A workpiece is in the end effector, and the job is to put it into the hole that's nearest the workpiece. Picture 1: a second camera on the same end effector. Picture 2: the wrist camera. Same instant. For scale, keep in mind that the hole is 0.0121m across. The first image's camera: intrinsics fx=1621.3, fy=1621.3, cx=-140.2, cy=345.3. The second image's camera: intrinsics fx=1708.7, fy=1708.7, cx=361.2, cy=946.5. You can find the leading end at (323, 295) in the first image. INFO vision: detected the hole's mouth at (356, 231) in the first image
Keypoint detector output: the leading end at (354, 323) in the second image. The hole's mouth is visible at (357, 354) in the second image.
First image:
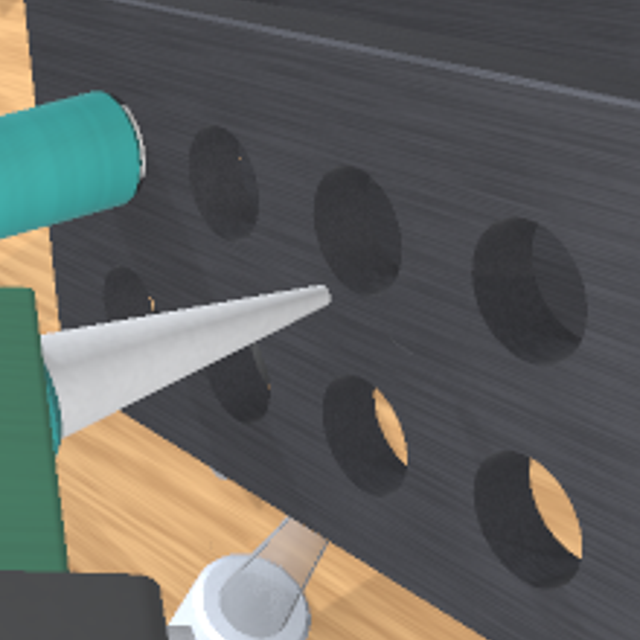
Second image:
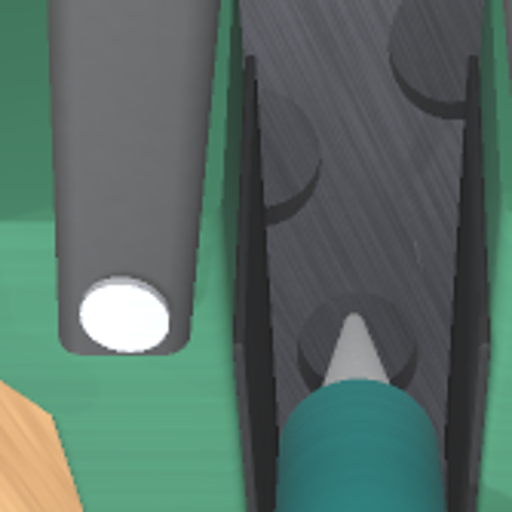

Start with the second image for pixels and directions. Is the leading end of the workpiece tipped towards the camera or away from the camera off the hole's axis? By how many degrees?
0.0°
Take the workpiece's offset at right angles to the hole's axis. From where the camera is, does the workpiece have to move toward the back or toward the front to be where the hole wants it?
back
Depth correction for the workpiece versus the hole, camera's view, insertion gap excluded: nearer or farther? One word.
farther
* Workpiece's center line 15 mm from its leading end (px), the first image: (174, 344)
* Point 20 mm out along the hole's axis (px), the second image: (357, 437)
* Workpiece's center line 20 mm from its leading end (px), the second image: (357, 409)
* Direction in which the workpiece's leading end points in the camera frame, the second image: [-0.02, -0.64, 0.77]
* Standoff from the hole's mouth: 7.8 mm
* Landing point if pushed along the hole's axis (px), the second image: (354, 294)
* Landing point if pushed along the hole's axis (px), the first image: (397, 271)
